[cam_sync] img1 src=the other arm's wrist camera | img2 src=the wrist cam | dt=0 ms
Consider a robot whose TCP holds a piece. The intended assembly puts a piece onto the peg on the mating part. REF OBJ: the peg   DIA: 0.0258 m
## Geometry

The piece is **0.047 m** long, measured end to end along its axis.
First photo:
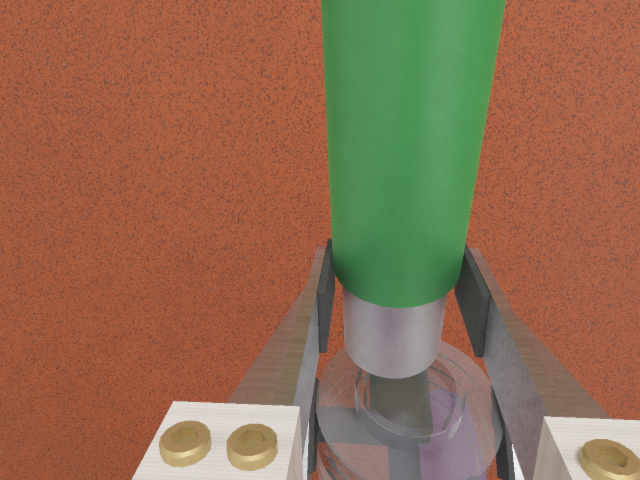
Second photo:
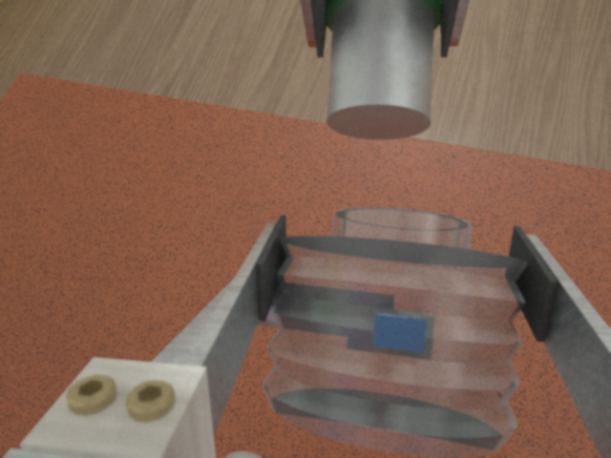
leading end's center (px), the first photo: [410, 386]
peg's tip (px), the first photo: [391, 338]
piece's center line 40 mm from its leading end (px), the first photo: [397, 452]
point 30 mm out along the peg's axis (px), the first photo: [387, 402]
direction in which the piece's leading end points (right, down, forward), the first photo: [0.00, -0.77, -0.64]
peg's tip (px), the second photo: [377, 123]
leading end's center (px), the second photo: [401, 220]
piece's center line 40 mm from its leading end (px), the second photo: [385, 386]
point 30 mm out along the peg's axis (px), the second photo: [372, 242]
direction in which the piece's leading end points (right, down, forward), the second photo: [0.12, -0.99, 0.11]
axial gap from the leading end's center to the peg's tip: 23.9 mm
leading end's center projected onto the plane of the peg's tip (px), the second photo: [404, 126]
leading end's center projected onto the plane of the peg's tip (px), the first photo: [415, 334]

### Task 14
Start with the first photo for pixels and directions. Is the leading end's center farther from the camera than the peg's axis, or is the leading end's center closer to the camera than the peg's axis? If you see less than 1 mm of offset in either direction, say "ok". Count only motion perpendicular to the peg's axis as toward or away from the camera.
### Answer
farther

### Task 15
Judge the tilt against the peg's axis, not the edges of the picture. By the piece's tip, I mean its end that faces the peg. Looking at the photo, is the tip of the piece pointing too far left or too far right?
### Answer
It's pointing too far right.

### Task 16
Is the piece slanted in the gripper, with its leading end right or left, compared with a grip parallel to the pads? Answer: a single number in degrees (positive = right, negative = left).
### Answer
3

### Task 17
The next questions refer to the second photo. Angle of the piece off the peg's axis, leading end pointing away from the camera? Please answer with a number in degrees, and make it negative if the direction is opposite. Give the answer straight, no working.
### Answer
0

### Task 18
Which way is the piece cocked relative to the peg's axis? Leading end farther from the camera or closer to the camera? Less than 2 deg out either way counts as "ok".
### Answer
ok

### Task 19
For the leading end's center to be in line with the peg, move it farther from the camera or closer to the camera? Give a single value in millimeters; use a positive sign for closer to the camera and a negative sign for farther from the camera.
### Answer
1.9

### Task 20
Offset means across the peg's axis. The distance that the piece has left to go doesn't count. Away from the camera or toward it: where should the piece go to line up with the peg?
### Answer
Toward it
